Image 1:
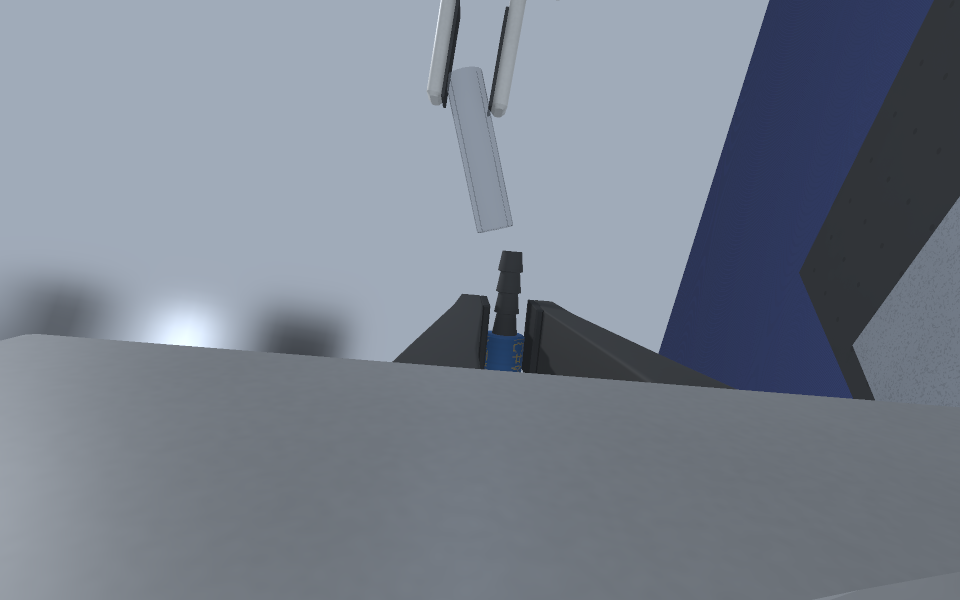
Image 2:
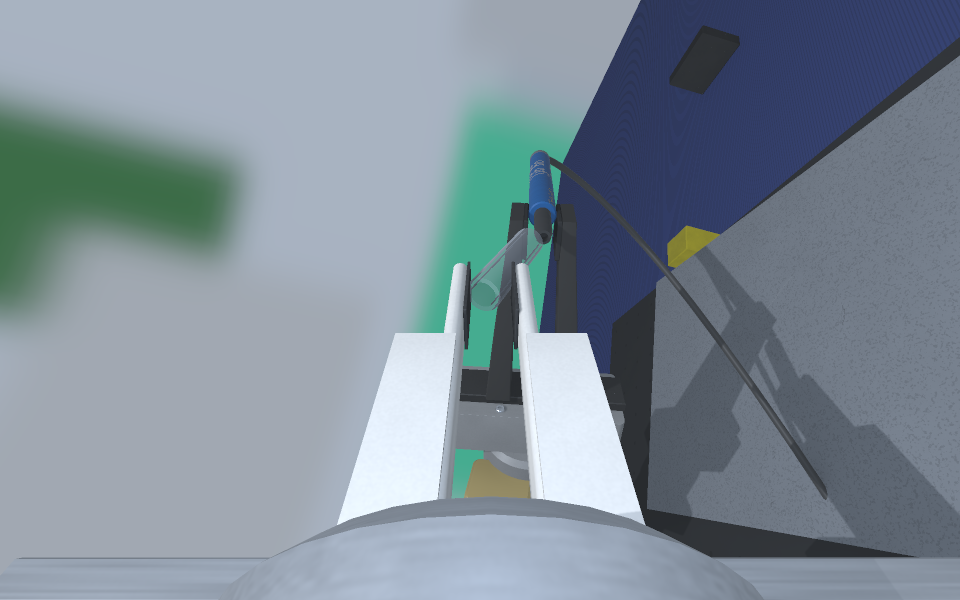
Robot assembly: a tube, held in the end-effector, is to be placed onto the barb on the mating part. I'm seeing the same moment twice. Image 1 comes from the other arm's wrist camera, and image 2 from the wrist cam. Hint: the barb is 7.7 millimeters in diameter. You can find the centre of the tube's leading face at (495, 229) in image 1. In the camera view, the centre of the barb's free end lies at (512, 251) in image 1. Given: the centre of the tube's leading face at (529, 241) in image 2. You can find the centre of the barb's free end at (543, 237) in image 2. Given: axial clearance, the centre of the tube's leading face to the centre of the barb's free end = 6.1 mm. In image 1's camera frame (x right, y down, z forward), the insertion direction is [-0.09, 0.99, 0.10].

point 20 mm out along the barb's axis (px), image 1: (518, 184)
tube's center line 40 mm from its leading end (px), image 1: (467, 95)
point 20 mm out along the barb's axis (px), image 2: (544, 258)
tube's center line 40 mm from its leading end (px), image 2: (490, 286)
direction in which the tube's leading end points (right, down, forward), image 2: [0.37, -0.45, 0.81]
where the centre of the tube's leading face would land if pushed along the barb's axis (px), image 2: (529, 235)
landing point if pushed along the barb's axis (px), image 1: (493, 249)
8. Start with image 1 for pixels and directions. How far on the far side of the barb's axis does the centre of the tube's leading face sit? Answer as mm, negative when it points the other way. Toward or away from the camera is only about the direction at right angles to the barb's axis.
0
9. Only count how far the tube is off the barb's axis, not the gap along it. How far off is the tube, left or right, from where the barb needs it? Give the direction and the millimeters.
6 mm left
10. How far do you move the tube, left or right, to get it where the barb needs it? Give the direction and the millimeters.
6 mm right
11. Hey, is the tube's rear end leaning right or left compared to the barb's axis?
left
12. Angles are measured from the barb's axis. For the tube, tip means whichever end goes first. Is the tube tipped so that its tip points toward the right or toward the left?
Its tip points toward the right.
